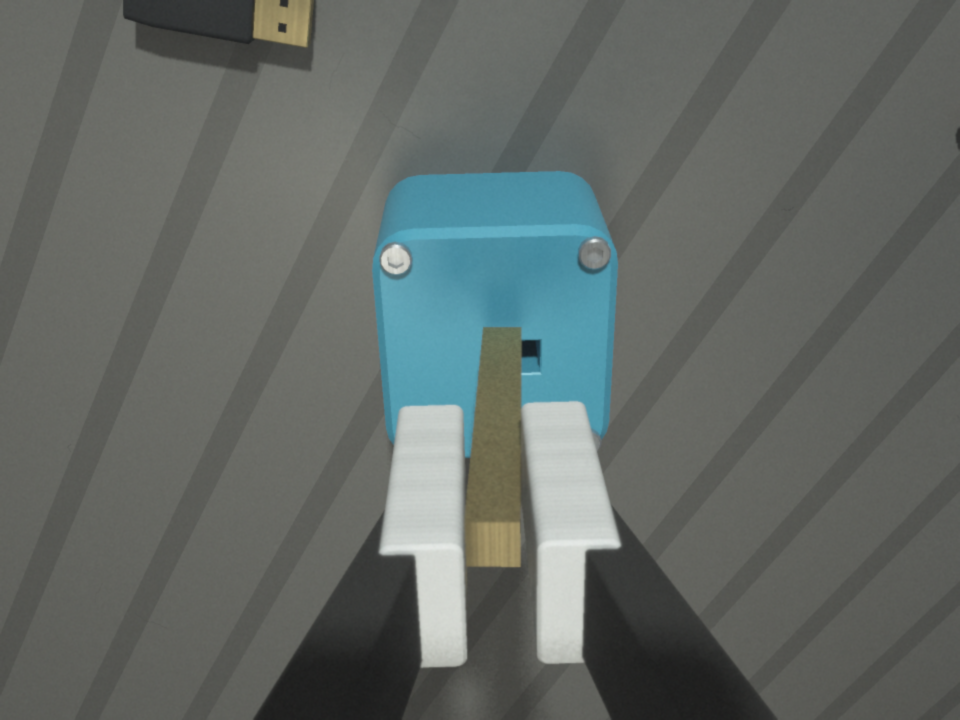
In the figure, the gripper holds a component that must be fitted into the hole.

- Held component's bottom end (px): (502, 344)
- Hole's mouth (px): (521, 357)
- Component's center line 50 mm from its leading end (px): (495, 483)
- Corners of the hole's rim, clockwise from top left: (502, 341), (540, 340), (540, 373), (503, 374)
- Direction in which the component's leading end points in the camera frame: [0.04, -0.46, 0.89]
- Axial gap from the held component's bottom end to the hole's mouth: 10.8 mm
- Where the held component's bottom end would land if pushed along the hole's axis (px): (500, 321)
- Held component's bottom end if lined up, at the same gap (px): (524, 382)
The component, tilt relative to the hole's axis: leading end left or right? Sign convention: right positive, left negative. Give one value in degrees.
+3
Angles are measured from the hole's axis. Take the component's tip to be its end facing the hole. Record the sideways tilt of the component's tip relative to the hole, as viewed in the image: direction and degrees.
Right, 3°
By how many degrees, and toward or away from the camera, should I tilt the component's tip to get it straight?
2 degrees, toward the camera.
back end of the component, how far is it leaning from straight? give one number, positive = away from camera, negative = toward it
-2°
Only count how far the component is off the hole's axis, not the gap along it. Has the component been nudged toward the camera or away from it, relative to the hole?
Toward it
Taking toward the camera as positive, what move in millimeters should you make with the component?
-9.6 mm
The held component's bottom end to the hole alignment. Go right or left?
Right
